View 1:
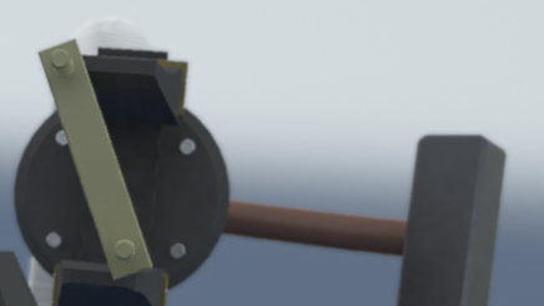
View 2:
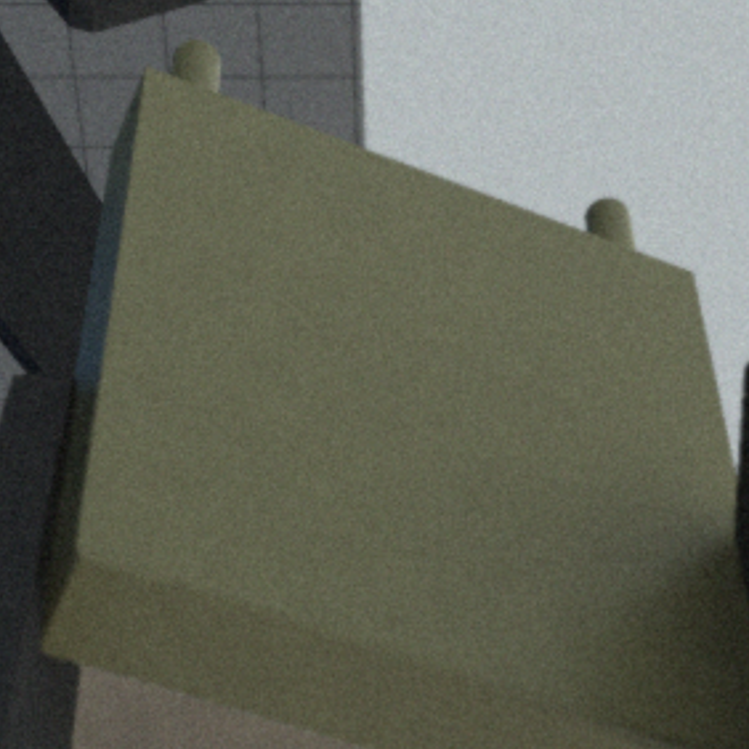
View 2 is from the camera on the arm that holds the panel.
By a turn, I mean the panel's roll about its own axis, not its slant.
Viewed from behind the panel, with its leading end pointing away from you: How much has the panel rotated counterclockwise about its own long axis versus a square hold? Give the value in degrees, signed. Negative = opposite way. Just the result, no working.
-24

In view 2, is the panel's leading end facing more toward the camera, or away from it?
away

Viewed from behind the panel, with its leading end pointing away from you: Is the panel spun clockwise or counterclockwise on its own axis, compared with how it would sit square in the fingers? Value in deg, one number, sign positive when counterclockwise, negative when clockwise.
-24

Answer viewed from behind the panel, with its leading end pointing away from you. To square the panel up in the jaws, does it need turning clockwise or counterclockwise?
counterclockwise
